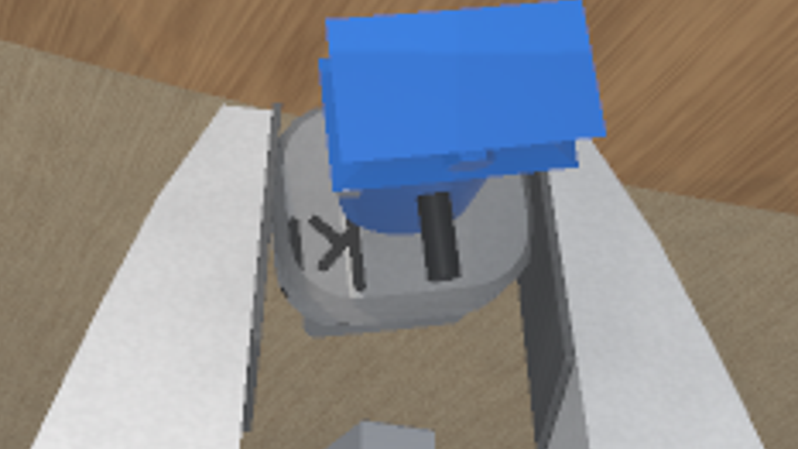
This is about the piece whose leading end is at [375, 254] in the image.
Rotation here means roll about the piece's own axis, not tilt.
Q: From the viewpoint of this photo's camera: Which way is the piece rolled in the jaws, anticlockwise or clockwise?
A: Anticlockwise
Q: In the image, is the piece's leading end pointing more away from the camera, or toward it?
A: Away
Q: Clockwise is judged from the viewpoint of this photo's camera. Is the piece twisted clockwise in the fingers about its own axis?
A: No
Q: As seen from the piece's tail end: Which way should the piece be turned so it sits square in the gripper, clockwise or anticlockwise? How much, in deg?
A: 11° clockwise
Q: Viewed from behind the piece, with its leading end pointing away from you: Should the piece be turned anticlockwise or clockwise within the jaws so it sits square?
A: Clockwise
